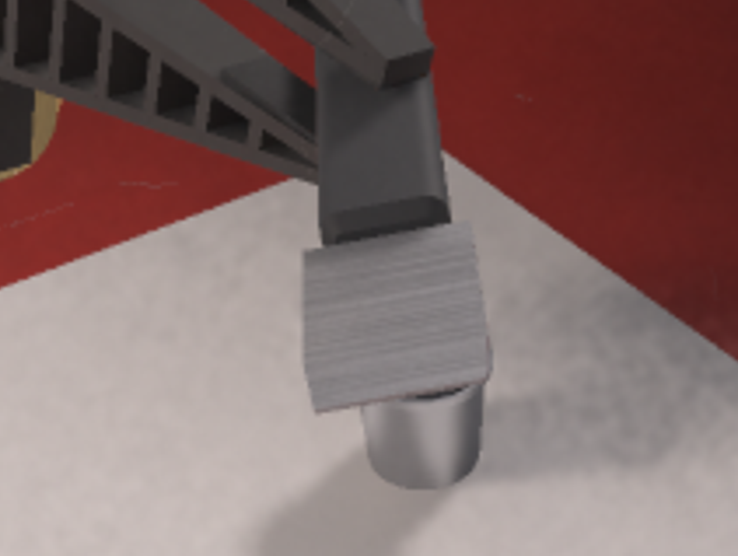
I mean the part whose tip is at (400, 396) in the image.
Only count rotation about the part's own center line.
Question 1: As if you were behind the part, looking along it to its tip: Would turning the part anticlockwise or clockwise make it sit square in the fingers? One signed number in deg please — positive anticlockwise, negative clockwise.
+24
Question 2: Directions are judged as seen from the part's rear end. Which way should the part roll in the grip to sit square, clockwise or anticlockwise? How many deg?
24° anticlockwise
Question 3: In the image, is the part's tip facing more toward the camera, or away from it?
Toward
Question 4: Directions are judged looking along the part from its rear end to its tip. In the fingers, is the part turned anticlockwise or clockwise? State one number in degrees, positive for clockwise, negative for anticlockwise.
+24
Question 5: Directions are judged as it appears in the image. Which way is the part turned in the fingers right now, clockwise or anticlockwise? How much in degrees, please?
24° anticlockwise
